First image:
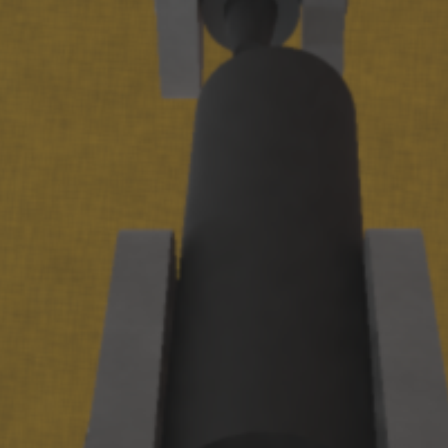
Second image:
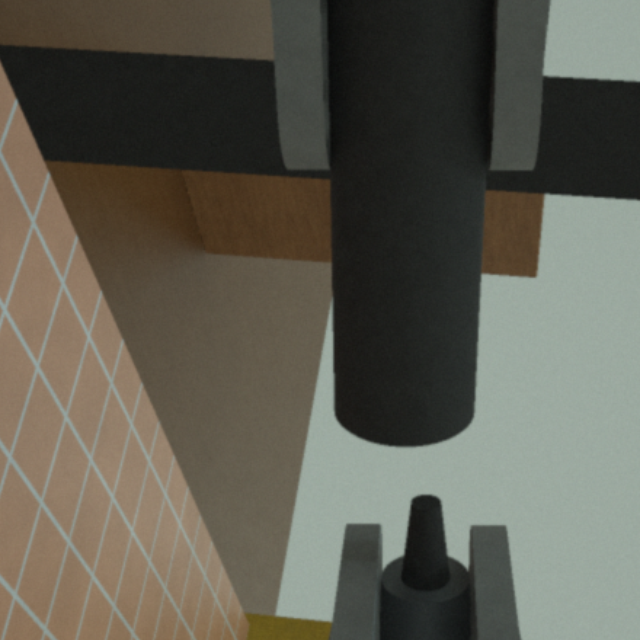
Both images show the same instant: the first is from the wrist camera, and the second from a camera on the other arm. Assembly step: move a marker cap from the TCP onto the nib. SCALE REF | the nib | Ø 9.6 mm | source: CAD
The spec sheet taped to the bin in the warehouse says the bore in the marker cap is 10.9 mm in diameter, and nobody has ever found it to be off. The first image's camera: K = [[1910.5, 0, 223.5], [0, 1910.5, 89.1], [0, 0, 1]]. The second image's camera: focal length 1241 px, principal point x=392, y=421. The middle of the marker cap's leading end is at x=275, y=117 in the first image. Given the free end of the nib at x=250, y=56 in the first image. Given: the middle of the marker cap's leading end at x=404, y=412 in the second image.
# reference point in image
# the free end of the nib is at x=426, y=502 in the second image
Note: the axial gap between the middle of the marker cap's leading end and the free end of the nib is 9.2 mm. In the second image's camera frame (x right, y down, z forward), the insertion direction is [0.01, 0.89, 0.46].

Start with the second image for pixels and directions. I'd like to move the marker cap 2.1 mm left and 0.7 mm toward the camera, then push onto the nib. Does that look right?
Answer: No. That move goes the wrong way. Swing the marker cap's back end 3° away from the camera, pivoting on its leading end. Shift the marker cap 2.1 mm right and 0.7 mm toward the camera. Then push it straight on.
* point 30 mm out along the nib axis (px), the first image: x=247, y=255
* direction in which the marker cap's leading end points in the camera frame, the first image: [0.03, -0.44, 0.90]
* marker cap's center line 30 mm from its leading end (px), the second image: x=409, y=84
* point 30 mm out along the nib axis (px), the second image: x=428, y=193
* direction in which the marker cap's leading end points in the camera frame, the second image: [-0.01, 0.86, 0.51]
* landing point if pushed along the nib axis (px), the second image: x=404, y=498
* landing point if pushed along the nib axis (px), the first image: x=275, y=63
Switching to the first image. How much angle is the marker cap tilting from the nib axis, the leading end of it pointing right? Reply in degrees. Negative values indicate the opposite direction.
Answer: 1
